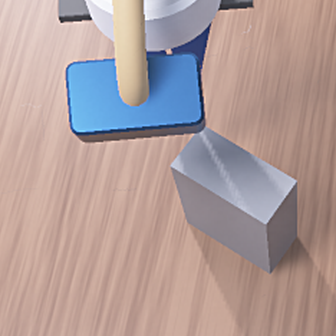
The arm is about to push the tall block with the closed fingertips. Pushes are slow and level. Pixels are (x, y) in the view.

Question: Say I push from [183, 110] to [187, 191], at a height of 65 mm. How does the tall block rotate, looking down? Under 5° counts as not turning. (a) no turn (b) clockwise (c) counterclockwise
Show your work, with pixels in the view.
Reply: In the view, it goes mostly down.
The center of mass is at [238, 203]. Projected to the push's height, it's at [236, 191].
The push's line passes left of the center of mass.
Pushing down, left of the center of mass, turns it counterclockwise.
Answer: c
